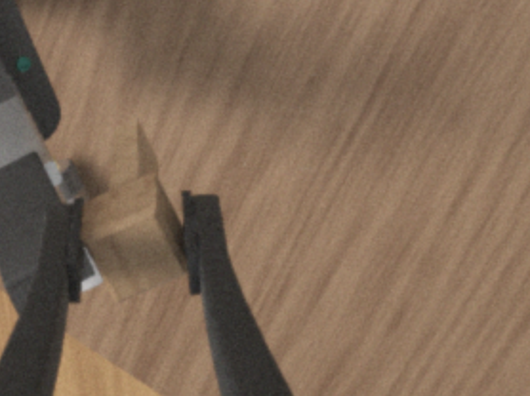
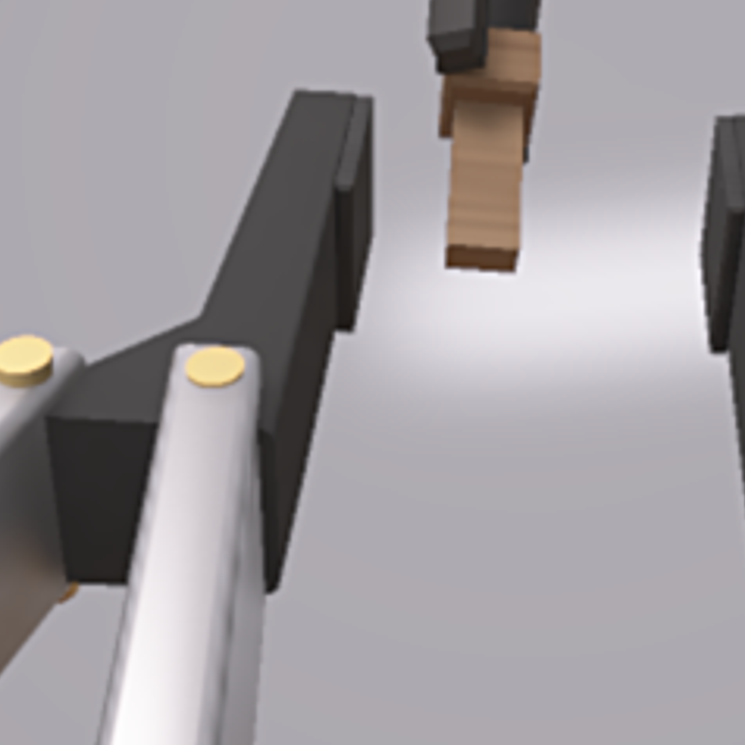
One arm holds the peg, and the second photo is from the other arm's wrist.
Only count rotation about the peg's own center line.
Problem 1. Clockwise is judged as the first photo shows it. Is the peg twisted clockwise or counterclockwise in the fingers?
Counterclockwise
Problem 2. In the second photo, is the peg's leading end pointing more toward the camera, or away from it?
Toward
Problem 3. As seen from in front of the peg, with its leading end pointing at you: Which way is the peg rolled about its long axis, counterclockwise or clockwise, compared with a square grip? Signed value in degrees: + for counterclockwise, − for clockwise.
-22
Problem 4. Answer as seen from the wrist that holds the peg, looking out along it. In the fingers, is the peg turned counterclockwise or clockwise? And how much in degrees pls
22° counterclockwise
